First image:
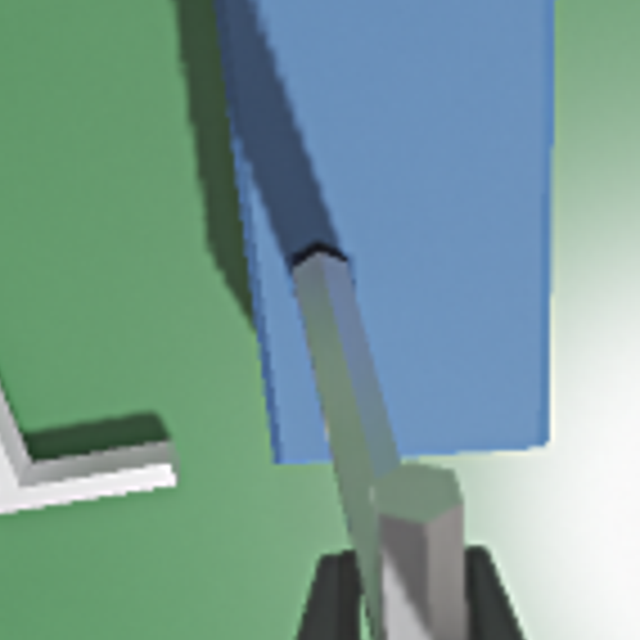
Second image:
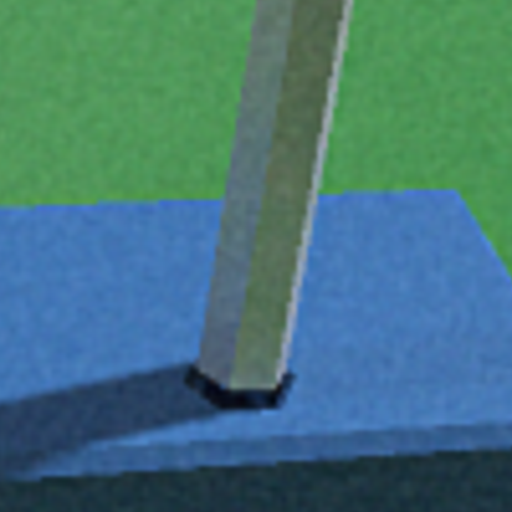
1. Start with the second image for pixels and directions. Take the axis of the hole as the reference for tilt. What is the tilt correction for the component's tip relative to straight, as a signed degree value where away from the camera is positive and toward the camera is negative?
+9°
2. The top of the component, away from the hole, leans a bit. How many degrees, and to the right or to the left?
2° to the right
